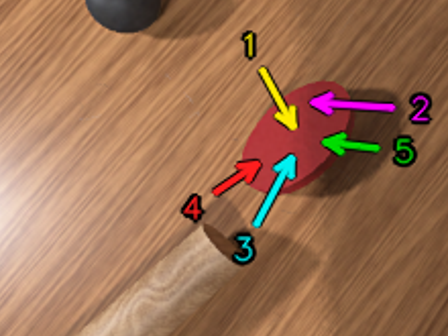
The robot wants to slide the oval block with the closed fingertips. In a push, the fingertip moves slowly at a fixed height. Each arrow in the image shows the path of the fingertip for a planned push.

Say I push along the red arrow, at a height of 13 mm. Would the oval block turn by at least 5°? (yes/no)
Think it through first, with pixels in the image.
The push goes from (215, 192) to (257, 164).
In the image, it goes mostly right.
The center of mass is at (300, 138).
The push's line passes through the center of mass.
Pushing right, through the center of mass, slides it with almost no turn.
Answer: no
